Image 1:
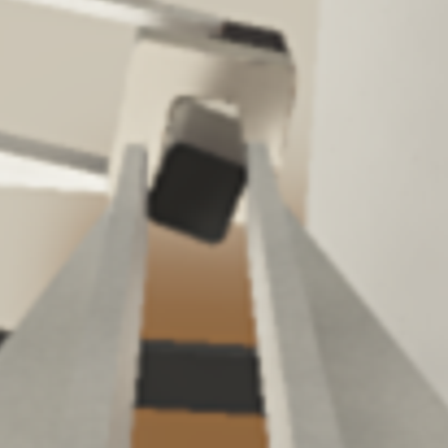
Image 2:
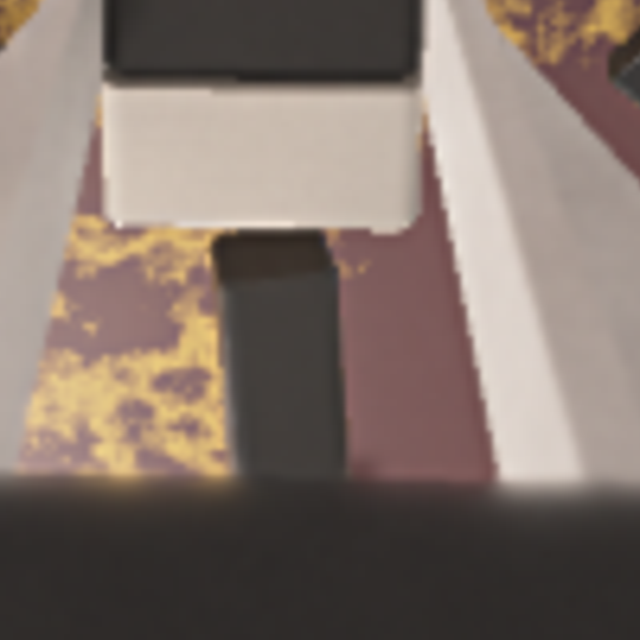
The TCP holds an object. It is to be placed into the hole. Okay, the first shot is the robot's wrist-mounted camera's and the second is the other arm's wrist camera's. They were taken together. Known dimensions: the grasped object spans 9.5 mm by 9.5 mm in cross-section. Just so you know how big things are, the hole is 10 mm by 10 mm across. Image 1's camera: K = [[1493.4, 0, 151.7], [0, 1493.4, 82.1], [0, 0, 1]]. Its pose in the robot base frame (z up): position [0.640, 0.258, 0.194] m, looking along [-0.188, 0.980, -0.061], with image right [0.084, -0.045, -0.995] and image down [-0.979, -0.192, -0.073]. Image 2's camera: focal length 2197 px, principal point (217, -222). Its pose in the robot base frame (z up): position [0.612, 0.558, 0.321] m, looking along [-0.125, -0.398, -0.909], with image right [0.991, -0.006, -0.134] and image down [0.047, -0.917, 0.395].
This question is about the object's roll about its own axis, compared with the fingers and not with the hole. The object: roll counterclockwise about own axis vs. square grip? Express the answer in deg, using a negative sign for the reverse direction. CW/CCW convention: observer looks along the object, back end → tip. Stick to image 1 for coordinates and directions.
-22
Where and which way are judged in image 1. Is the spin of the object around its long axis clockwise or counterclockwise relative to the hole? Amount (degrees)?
10° clockwise
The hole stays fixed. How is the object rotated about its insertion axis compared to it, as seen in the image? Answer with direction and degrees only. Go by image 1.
clockwise 10 degrees
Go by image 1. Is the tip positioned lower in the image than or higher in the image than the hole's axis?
higher
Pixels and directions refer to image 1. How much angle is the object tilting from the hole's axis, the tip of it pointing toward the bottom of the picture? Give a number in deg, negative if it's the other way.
5
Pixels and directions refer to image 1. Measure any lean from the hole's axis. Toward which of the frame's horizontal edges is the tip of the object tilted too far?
Toward the bottom edge
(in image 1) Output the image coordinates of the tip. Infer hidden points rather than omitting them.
(201, 141)
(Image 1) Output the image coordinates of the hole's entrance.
(201, 134)
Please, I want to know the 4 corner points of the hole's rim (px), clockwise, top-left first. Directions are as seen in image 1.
(173, 93), (243, 106), (229, 175), (159, 161)
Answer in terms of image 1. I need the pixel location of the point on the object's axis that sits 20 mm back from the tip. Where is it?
(198, 165)
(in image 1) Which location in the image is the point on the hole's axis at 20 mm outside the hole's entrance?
(201, 169)
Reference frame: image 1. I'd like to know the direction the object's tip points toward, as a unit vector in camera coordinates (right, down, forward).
[0.05, -0.11, 0.99]
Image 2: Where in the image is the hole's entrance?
(261, 153)
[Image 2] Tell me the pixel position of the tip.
(272, 251)
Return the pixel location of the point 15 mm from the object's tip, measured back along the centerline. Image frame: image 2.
(283, 411)
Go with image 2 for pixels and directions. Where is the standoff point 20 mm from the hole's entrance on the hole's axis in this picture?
(258, 367)
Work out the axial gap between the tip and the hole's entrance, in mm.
8.8
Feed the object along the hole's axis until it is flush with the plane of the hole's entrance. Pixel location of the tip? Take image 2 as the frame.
(273, 155)
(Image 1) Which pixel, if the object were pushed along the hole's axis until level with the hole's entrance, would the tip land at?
(200, 127)
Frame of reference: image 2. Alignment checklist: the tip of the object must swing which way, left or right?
right
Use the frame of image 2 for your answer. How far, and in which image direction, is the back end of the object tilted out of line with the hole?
4° to the right
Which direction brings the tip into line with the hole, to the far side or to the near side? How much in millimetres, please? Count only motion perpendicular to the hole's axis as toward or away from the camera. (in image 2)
0.2 mm to the far side
